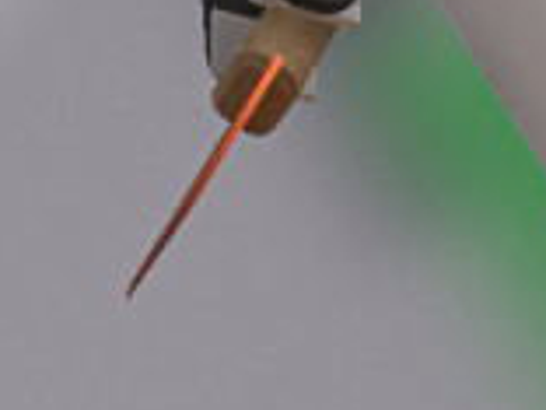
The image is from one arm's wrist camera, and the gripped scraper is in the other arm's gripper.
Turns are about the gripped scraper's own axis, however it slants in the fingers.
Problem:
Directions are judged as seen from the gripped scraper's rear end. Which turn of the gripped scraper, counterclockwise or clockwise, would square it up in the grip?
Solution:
Clockwise
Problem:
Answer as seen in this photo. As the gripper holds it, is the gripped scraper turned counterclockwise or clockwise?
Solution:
Clockwise
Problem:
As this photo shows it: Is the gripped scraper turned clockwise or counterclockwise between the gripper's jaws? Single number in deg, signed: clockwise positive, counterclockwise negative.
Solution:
+4
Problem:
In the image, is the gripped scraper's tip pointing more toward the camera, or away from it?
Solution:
Toward
